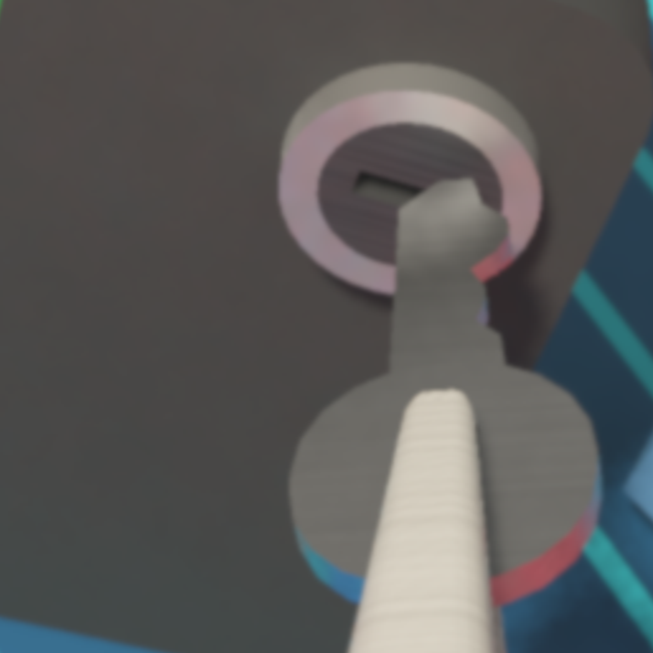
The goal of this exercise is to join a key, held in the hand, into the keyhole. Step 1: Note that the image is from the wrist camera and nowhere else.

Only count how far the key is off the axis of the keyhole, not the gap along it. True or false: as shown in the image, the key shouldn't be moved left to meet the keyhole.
False

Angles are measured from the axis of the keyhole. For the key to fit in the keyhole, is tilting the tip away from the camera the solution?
Yes

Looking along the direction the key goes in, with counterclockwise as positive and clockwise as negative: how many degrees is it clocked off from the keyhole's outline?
26°

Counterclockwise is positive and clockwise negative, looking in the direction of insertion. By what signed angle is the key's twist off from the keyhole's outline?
+26°

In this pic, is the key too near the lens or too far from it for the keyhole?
Too near

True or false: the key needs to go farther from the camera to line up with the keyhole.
True

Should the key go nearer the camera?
No
